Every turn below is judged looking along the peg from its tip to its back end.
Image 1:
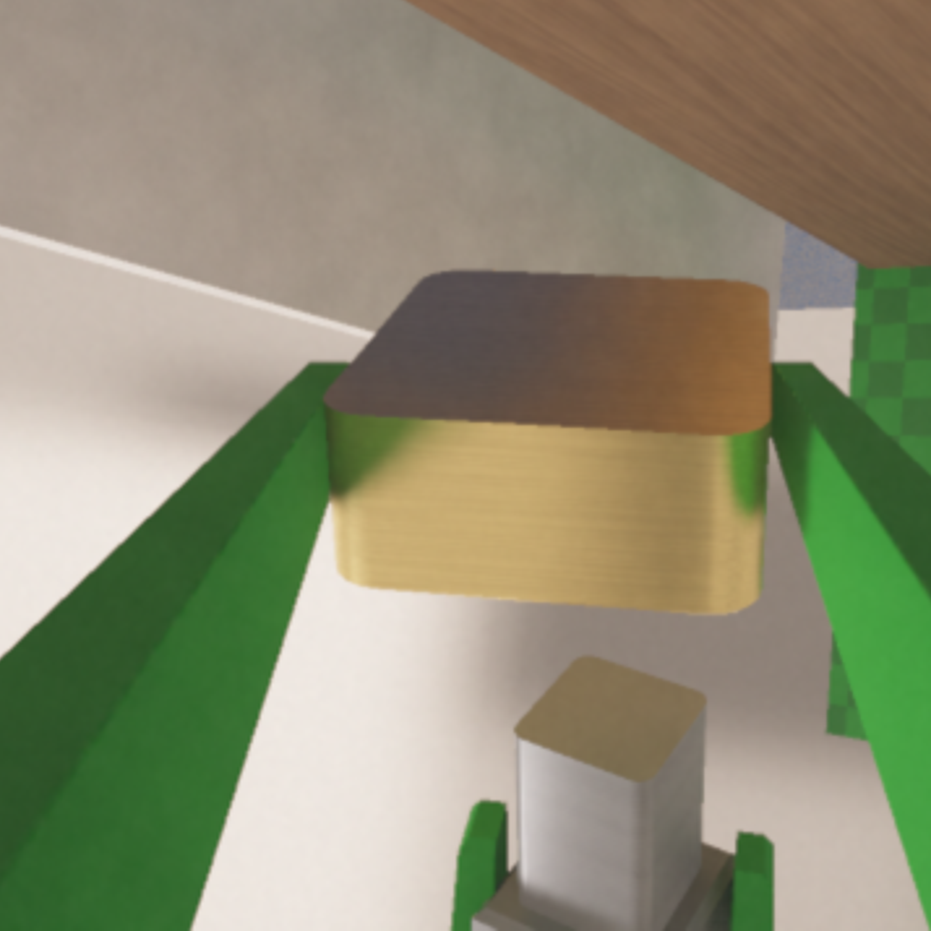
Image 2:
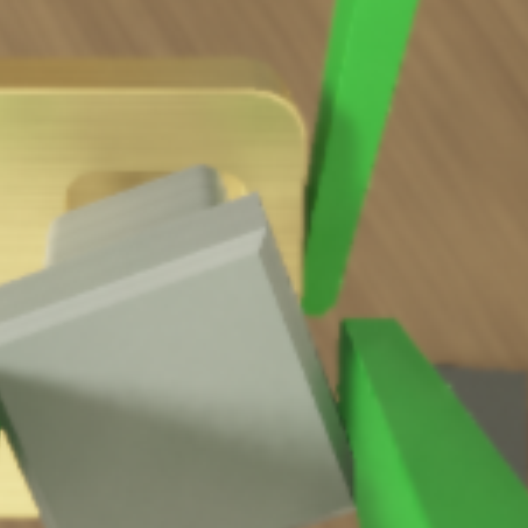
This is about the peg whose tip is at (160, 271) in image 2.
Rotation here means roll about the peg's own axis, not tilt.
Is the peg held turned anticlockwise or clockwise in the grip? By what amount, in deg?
Clockwise, 21.0 deg
